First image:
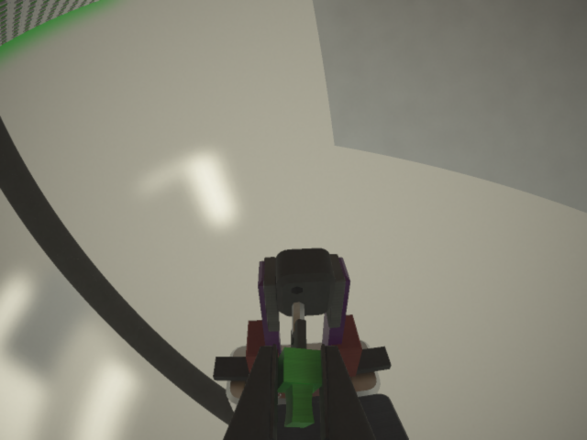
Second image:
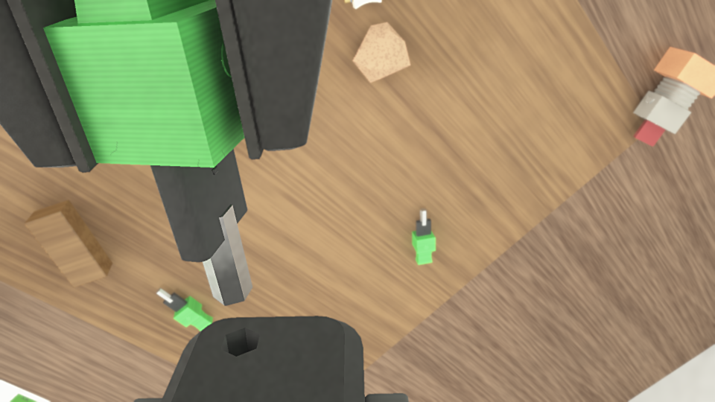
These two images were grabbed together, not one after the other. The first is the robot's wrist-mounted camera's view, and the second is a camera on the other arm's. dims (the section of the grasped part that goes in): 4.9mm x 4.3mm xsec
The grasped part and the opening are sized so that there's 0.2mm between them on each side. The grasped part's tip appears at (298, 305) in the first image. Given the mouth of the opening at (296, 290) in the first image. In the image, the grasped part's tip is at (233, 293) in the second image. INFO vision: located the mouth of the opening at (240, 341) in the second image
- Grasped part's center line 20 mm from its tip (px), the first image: (298, 351)
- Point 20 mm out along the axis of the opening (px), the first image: (300, 332)
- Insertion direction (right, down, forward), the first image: [-0.06, -0.62, 0.78]
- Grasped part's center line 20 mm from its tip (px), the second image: (193, 149)
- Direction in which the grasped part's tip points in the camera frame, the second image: [0.08, 0.86, 0.50]
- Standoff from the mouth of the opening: 7.7 mm
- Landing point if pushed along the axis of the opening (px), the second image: (240, 339)
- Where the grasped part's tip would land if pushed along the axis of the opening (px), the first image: (296, 289)
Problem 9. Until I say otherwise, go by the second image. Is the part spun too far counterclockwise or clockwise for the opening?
Clockwise
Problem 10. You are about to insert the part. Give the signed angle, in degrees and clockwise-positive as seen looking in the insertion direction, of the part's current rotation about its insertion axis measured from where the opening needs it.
+14°
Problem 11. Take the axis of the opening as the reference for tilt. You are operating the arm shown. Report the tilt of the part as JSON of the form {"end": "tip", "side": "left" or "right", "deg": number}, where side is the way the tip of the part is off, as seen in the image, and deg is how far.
{"end": "tip", "side": "right", "deg": 5}
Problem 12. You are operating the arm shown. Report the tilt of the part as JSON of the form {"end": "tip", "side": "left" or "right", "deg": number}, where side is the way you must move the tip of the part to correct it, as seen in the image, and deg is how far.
{"end": "tip", "side": "left", "deg": 5}
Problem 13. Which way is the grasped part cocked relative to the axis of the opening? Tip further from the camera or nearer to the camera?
Further
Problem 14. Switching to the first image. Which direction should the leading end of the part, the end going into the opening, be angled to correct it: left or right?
left
